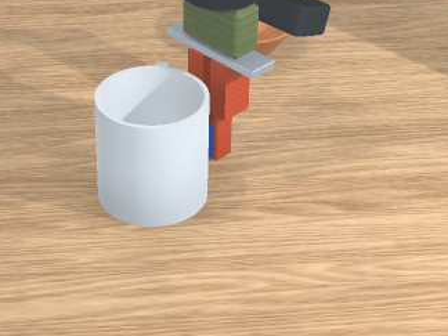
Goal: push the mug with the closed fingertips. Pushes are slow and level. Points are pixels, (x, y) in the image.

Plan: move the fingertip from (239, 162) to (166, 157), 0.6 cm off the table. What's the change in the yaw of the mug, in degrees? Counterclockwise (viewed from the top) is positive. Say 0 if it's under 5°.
26
